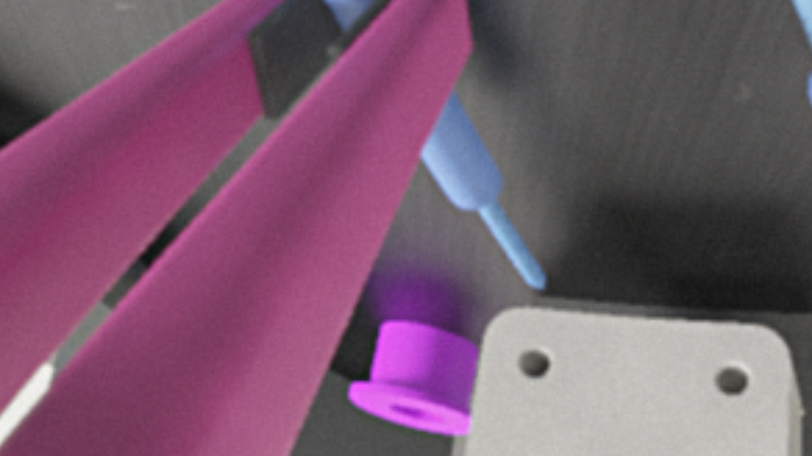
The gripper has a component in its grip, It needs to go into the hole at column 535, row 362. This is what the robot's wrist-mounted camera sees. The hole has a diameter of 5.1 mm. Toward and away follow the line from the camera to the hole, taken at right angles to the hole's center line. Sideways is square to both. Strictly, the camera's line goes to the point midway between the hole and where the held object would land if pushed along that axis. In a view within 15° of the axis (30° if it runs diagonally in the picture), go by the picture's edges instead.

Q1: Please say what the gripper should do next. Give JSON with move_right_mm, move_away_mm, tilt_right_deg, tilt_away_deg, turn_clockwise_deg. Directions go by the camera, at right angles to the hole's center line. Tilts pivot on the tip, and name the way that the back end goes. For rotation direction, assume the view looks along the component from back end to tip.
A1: {"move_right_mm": -8.7, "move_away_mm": -9.4, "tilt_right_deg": 0, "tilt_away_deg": 0, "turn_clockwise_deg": 0}
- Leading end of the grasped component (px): (542, 287)
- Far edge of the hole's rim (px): (526, 351)
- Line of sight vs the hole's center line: 23°
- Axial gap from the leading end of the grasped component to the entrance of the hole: 2.2 mm
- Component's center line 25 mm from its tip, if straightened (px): (500, 225)
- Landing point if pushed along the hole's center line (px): (545, 292)
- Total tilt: 0°
